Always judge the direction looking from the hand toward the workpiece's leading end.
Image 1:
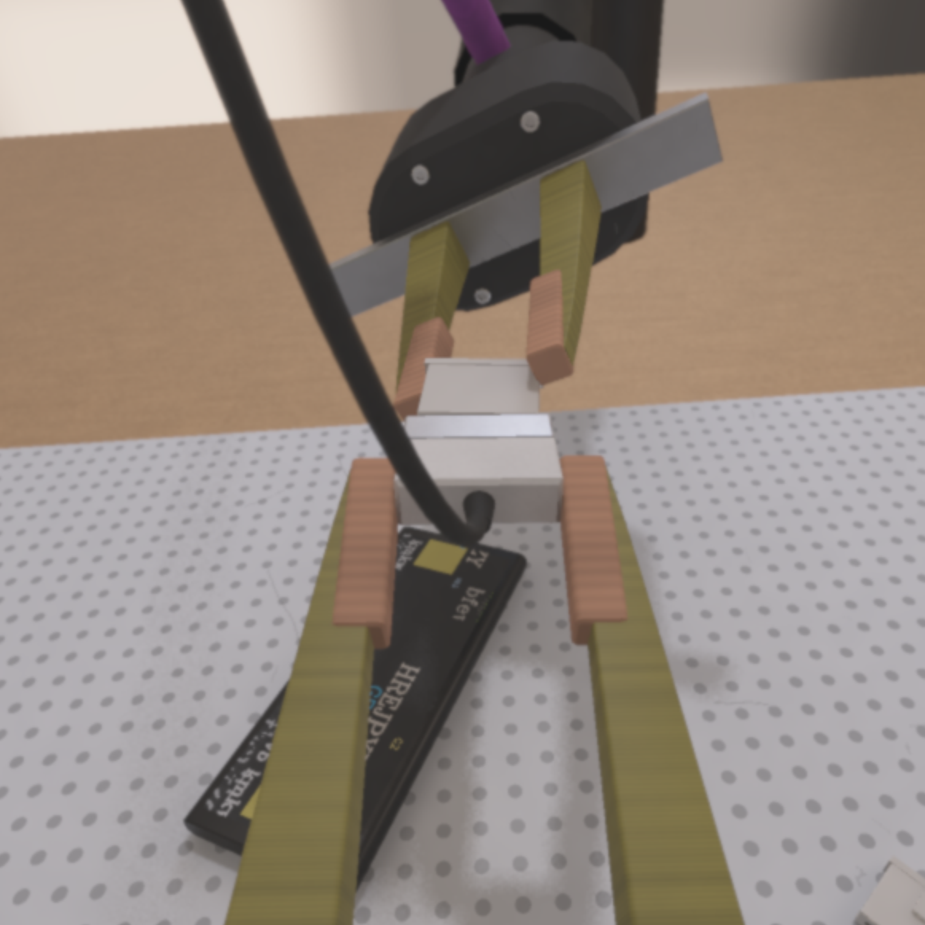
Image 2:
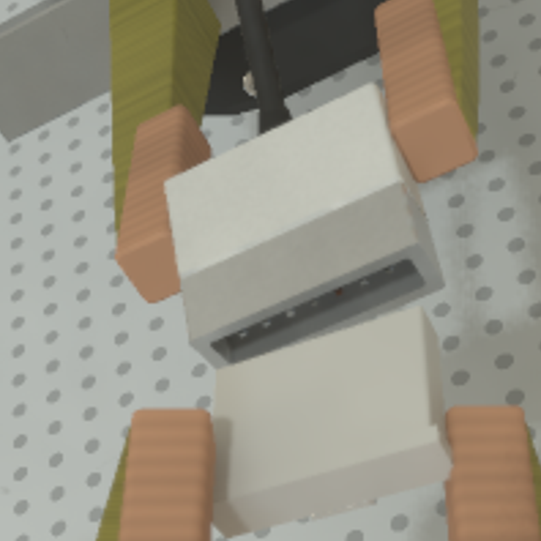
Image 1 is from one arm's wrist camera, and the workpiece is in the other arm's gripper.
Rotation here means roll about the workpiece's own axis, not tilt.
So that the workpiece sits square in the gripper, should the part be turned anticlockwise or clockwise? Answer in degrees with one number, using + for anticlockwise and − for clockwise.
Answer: -24

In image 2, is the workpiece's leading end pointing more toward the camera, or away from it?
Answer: Away

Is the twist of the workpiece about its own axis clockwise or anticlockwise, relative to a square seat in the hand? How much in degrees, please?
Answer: Anticlockwise, 24°
